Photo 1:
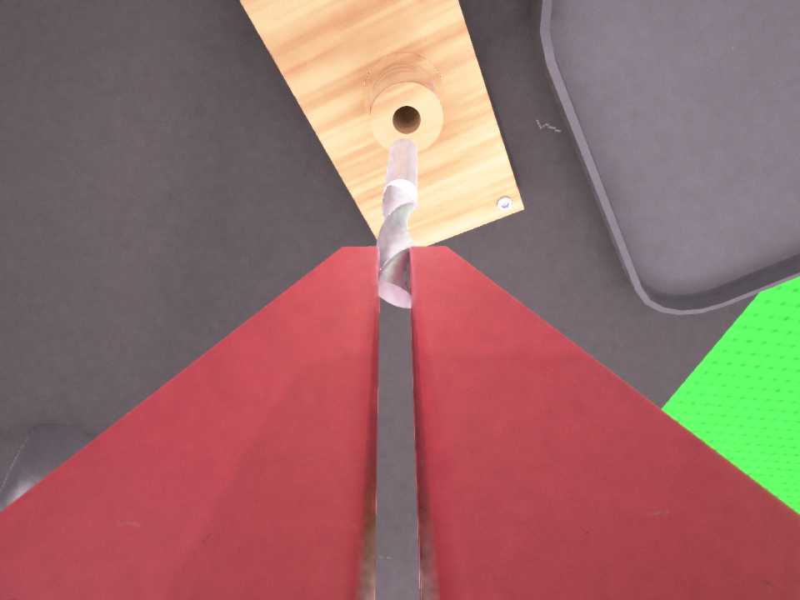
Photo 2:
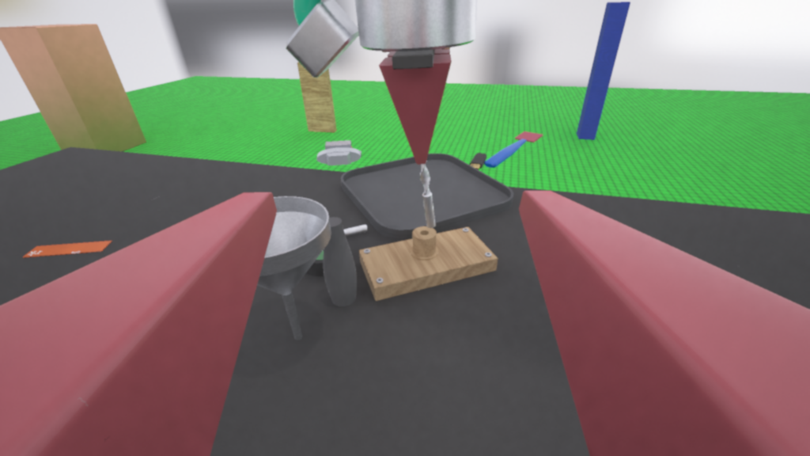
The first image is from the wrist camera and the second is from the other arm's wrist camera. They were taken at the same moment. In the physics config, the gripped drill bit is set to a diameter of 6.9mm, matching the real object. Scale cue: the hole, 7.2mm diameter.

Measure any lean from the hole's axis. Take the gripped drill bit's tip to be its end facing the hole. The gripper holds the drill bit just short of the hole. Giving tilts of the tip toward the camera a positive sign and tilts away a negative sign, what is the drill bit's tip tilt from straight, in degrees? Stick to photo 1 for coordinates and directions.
-7°

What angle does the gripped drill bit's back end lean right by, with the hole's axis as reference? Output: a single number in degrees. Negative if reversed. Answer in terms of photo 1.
-3

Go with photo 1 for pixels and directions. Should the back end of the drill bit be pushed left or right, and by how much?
Right, 3°

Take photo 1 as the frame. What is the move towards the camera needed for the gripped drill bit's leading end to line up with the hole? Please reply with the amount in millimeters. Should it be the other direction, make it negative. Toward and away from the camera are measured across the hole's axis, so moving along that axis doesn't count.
5
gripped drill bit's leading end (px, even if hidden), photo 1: (403, 151)
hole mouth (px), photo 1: (406, 120)
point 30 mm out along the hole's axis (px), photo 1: (413, 176)
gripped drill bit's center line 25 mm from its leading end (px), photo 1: (400, 189)
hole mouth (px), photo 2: (424, 232)
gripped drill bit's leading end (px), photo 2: (431, 226)
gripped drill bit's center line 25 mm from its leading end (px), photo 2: (427, 198)
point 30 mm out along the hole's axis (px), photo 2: (424, 198)
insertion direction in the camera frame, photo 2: [0.02, 0.85, 0.53]
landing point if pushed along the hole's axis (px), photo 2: (431, 233)
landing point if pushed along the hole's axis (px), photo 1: (402, 139)
